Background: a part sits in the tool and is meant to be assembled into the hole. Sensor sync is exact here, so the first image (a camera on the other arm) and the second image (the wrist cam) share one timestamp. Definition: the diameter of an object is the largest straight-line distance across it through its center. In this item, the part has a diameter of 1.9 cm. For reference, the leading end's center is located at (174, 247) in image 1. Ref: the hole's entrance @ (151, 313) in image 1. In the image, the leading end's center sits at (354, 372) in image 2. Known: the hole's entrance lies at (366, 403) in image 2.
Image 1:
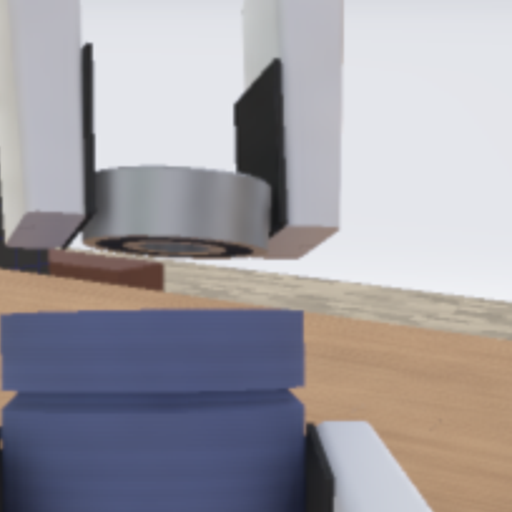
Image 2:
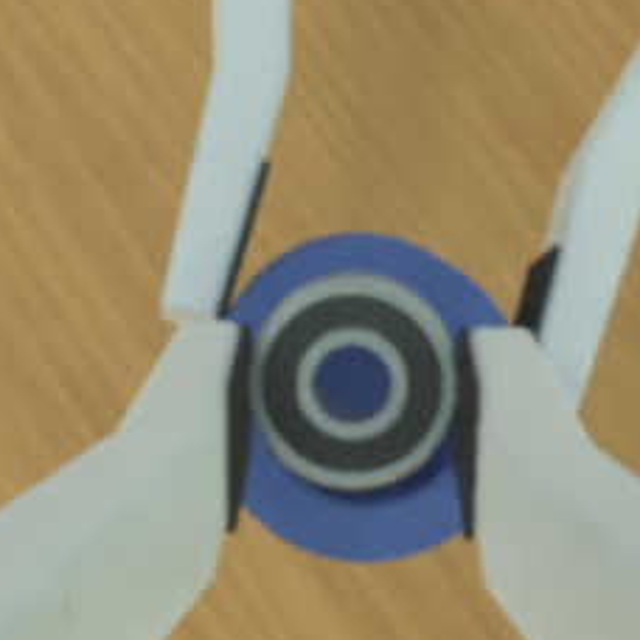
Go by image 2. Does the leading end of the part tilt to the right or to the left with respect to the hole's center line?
right
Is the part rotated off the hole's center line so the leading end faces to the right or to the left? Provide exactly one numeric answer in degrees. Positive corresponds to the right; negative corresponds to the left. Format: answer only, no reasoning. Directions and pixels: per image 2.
5
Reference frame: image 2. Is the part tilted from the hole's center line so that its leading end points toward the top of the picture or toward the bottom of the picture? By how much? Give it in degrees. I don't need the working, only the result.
2° up
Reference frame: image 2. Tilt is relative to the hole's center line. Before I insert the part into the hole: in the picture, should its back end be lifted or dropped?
Lifted
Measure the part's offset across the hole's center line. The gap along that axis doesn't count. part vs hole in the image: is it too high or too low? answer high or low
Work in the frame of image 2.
high
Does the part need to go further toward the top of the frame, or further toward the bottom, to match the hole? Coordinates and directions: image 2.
Further toward the bottom
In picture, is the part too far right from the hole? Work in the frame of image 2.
No
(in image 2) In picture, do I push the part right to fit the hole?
Yes
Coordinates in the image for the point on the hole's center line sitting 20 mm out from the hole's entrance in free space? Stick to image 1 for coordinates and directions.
(149, 118)
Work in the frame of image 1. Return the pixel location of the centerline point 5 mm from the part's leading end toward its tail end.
(177, 198)
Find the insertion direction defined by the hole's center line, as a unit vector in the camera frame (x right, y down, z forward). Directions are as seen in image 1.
[0.01, 1.00, 0.03]
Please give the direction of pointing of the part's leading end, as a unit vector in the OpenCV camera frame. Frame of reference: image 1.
[-0.06, 1.00, -0.03]
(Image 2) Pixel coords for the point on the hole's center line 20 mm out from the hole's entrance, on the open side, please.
(377, 436)
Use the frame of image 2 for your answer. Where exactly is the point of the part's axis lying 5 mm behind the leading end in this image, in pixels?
(352, 381)
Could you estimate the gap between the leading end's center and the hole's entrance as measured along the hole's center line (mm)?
6.5
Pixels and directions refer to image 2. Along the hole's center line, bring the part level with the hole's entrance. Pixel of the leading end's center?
(352, 364)
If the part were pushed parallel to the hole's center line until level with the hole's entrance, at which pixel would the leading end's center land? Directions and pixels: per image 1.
(175, 312)
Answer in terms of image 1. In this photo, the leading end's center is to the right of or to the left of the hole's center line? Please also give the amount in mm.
2.4 mm right
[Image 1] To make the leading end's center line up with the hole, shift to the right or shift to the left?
left
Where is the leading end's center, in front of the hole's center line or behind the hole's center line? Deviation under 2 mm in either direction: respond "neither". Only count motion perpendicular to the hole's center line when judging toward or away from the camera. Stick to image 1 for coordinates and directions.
in front
